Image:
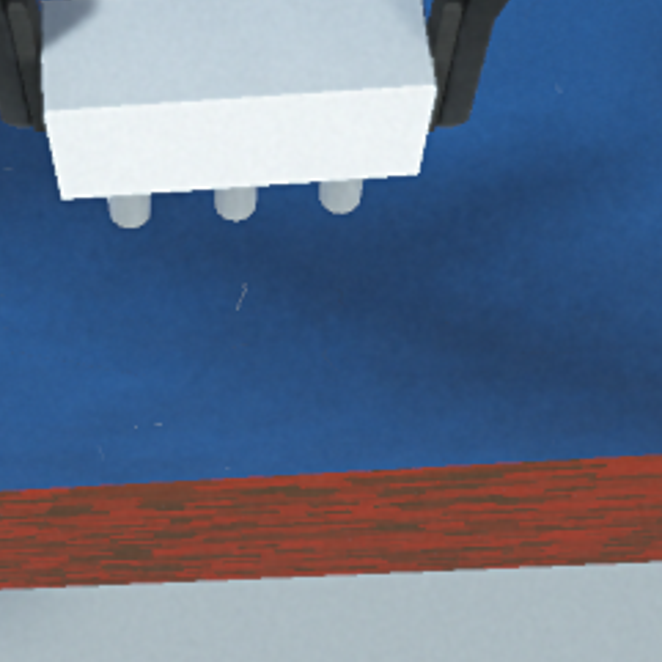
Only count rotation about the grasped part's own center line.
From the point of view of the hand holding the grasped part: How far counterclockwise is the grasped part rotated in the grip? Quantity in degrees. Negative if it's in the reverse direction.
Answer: 5

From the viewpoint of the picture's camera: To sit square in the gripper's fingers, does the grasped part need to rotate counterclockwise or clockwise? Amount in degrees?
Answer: clockwise, 5 deg

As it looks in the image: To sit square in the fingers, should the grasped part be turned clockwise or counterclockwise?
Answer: clockwise

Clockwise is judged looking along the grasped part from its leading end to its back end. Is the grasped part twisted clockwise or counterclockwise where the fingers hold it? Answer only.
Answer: clockwise
